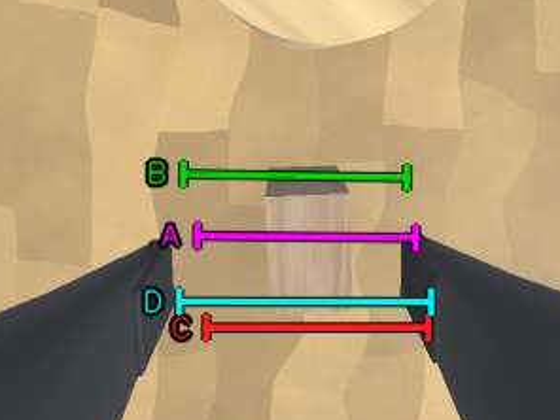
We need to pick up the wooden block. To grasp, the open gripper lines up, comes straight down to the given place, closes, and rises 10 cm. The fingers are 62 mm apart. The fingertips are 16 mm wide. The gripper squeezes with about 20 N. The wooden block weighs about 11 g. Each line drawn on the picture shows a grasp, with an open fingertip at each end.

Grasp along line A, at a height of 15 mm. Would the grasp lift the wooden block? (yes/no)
yes
